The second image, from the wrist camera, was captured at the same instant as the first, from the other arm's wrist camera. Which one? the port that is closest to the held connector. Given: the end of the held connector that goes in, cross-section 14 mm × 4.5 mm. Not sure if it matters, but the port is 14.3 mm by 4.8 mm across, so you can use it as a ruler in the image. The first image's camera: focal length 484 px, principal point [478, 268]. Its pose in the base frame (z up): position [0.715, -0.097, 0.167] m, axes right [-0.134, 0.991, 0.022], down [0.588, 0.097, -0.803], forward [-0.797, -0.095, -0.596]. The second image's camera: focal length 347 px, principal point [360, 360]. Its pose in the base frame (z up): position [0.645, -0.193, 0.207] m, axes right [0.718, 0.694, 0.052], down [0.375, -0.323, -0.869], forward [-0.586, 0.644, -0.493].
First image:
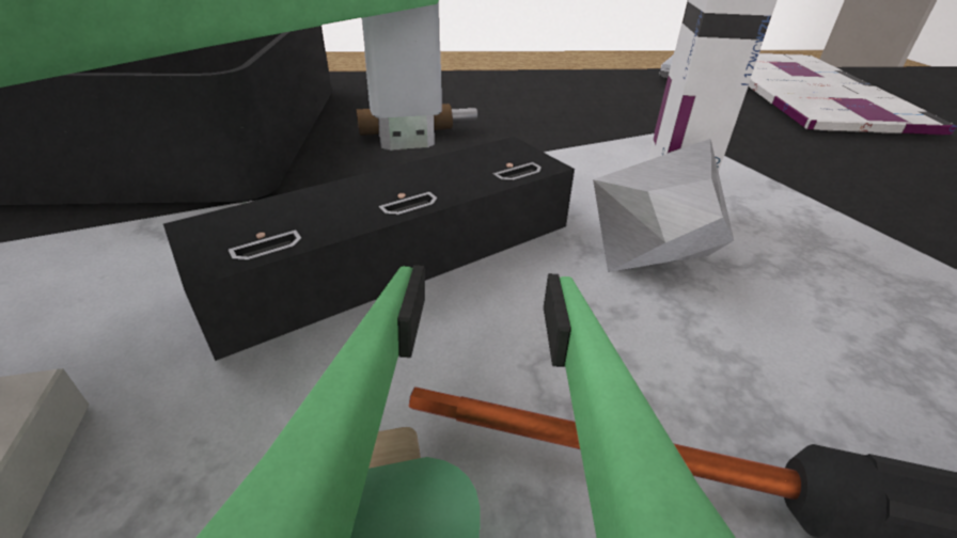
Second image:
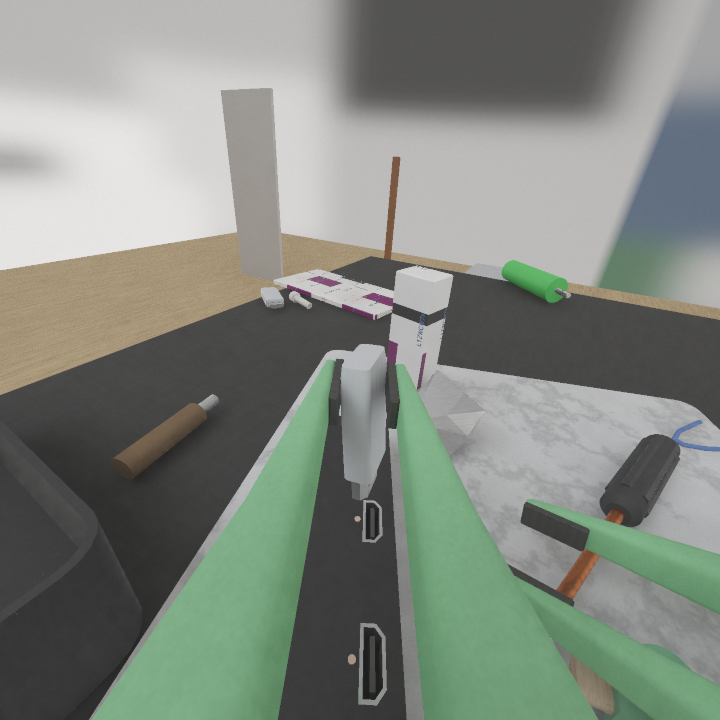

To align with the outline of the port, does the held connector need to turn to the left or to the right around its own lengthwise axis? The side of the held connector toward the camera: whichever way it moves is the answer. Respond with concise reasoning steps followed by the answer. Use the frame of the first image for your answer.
Across its bottom, its midline runs from [381, 148] to [433, 144]
Matched to the port, that would run from [384, 151] to [431, 142]
So it's rolled about 18° to the left
So: Right
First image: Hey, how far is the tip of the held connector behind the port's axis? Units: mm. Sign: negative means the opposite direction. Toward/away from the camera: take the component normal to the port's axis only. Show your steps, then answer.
The first image: bottom at [408, 146], port at [410, 203]
The second image: bottom at [366, 484], port at [372, 520]
Let g be the gap along the axis, d the offset away from the first image's camera, and s the offset to the right in the first image
s ≈ 0.5 mm
In the first image it looks 15.2 mm out along the axis: 0.88 g + 0.48 d = 15.2
In the second image it looks -3.4 mm across the axis (right is positive): -0.94 d + 0.35 s = -3.4
Solving: g = 15.2 mm, d = 3.8 mm
So: 3.8
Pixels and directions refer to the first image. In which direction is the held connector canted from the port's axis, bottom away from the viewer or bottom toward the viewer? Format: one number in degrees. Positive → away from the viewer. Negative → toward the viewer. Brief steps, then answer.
If it were straight, the held connector would be seen about 68° from end-on
It's seen about 72° from end-on
Its rear end leans 72 - 68 = 4° away from the viewer, so its bottom points toward the viewer
So: -4
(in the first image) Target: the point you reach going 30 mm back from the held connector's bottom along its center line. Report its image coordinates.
[400, 21]
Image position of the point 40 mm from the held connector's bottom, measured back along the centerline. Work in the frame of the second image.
[364, 379]
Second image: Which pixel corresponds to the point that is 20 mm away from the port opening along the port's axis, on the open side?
[376, 480]
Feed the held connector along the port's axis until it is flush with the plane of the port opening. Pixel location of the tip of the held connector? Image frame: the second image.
[363, 514]
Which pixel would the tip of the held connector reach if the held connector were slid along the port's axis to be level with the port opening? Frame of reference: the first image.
[411, 197]
